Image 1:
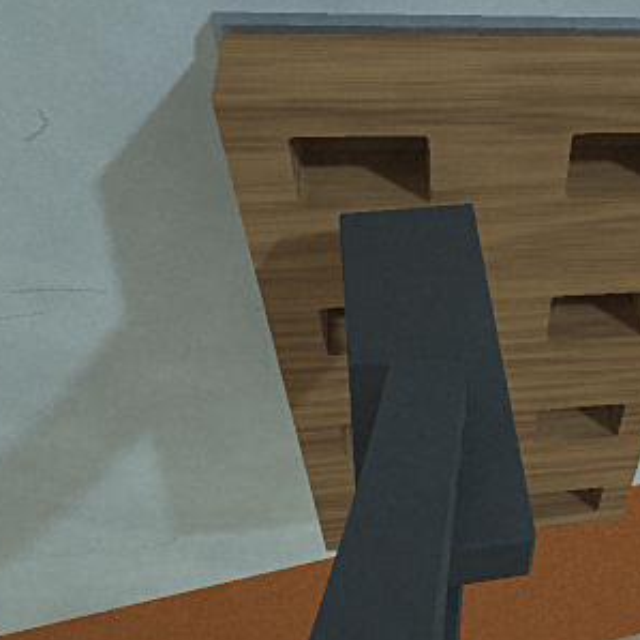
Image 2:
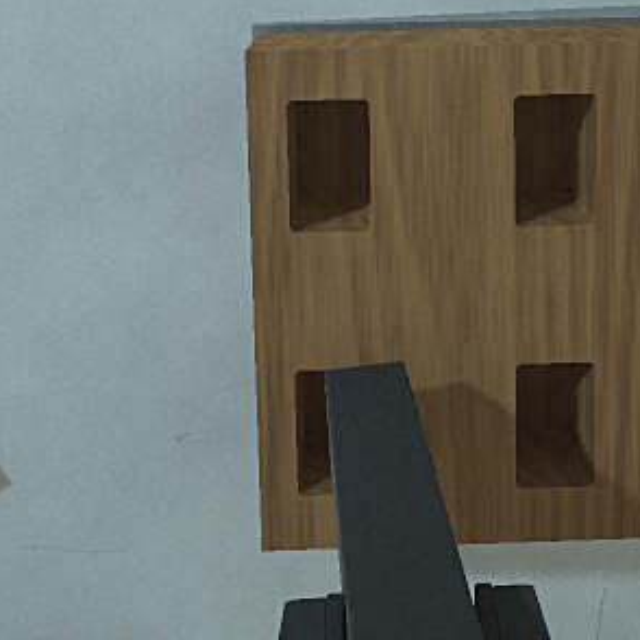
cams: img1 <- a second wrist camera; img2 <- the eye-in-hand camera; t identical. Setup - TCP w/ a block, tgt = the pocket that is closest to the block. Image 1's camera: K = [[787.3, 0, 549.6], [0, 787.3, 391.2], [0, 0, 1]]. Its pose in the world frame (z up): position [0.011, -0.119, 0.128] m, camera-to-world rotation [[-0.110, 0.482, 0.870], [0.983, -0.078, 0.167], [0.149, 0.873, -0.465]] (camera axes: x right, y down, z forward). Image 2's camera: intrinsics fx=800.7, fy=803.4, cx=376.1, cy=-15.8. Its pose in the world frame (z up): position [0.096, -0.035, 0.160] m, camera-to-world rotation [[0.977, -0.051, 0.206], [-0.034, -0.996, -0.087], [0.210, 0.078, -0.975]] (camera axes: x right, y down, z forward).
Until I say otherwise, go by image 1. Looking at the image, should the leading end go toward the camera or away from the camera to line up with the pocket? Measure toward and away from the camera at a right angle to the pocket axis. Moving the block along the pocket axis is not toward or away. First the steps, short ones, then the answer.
Image 1: leading end at (409, 234), pocket at (362, 172)
Image 2: leading end at (368, 428), pocket at (336, 432)
Let g be the gap along the axis, d the offset away from image 1's camera, and s the offset to the right in image 1
s ≈ 7.2 mm
In image 1 it looks 10.1 mm out along the axis: 0.57 g + 0.82 d - 0.04 s = 10.1
In image 2 it looks 5.2 mm across the axis (right is positive): 1.0 d - 0.06 s = 5.2
Solving: g = 10.1 mm, d = 5.6 mm
Answer: toward
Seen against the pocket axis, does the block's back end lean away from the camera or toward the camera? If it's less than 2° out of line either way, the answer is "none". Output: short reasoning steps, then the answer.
If it were straight, the block would be seen about 39° from end-on
It's seen about 45° from end-on
Its back end leans 45 - 39 = 6° away from the camera, so its leading end points toward the camera
Answer: away
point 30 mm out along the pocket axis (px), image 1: (367, 291)
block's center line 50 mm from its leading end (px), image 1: (441, 492)
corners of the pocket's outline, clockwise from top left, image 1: (286, 137), (429, 135), (431, 203), (299, 207)
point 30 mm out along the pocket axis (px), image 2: (329, 570)
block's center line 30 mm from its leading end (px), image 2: (393, 572)
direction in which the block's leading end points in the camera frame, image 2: [-0.12, -0.05, 0.99]
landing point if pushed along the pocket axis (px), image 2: (368, 392)
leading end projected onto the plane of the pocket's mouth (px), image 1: (406, 198)
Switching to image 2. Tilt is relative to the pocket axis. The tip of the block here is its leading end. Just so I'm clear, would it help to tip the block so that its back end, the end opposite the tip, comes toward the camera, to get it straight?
No
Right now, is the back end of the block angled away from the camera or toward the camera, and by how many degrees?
Toward the camera, 2 degrees
